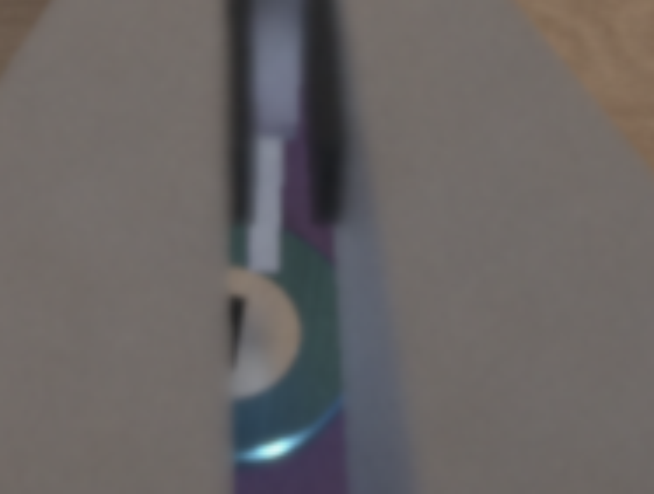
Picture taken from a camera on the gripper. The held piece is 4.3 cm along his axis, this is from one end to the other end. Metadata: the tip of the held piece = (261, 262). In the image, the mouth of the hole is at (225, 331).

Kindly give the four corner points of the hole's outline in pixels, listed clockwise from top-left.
(216, 292), (247, 296), (234, 372), (203, 367)

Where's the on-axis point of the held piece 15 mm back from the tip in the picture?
(265, 135)

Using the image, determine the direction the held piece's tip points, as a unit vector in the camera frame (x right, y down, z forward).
[-0.02, 0.83, 0.56]

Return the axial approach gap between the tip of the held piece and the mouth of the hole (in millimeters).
8.3

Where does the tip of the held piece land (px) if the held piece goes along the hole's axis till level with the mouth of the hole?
(258, 306)

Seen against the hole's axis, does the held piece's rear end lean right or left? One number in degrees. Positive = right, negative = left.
-1

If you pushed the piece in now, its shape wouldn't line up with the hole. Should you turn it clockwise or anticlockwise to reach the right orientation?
Turn it clockwise.

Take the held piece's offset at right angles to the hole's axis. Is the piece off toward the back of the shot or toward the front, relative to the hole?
Toward the back

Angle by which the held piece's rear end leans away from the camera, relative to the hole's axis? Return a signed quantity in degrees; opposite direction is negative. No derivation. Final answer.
+13

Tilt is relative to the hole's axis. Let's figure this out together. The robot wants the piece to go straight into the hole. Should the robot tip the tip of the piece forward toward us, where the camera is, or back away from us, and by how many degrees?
Back away from us, 13 degrees.
